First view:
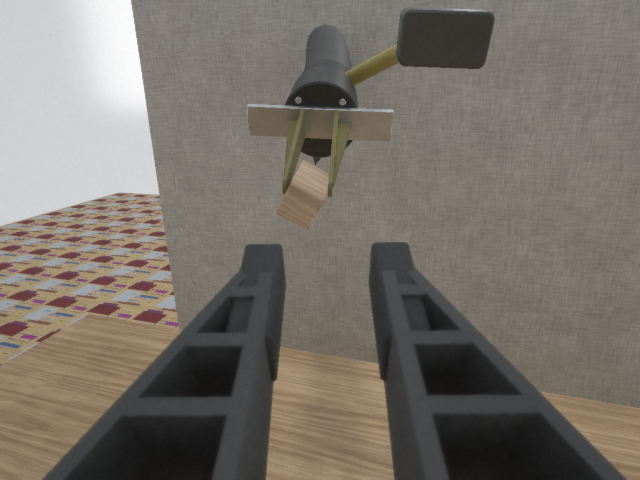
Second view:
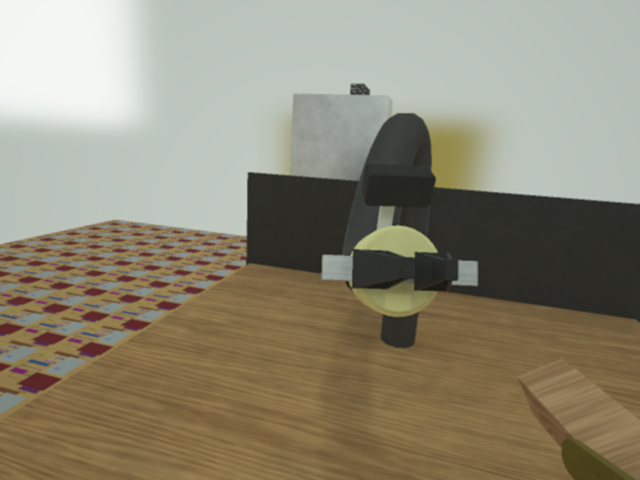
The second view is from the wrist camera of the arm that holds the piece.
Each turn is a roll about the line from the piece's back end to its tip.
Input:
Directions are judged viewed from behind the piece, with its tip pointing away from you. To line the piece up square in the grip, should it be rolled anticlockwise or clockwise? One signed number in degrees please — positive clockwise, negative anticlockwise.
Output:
25
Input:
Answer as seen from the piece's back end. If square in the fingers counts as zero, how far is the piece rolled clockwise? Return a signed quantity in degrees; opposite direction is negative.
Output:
-25
